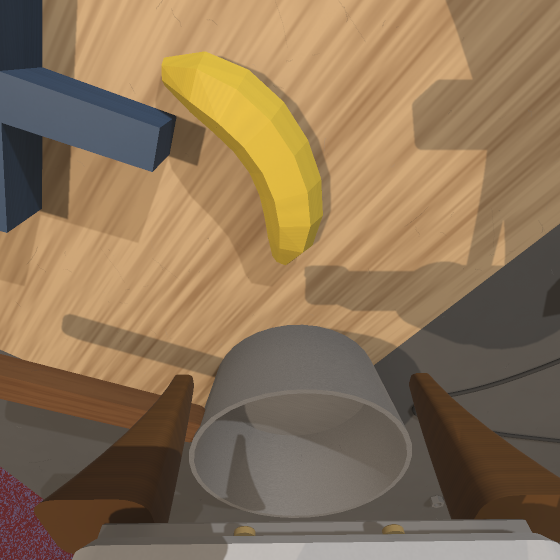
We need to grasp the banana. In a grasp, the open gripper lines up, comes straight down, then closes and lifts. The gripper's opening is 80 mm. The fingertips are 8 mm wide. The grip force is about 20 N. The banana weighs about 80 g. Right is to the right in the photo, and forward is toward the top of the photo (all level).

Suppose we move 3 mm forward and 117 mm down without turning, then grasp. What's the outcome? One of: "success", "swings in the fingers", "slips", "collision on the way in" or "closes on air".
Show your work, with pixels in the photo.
Open fingertips: (227, 235) and (353, 235)
Their height above the table: 4 mm
Way in: clear.
The fingers overlap it by 22 mm from their tips.
Width at the pads: 29 mm
Once gripped, the pads press on it about 5° from head-on.
Weight: about 80 g
Center of mass: (266, 162), 50 mm horizontally from the middle of where it's gripped
The pads can hold that.
Answer: success

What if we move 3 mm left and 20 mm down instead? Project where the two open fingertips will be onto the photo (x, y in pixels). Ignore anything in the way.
(194, 343) and (387, 342)

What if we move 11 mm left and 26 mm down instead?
(179, 334) and (366, 333)

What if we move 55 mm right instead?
(342, 379) and (556, 378)

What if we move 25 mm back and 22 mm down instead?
(209, 380) and (384, 379)

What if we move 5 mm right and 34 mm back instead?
(215, 437) and (405, 435)

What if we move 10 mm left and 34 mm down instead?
(184, 321) and (363, 320)

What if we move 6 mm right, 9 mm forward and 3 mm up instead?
(205, 370) and (433, 368)
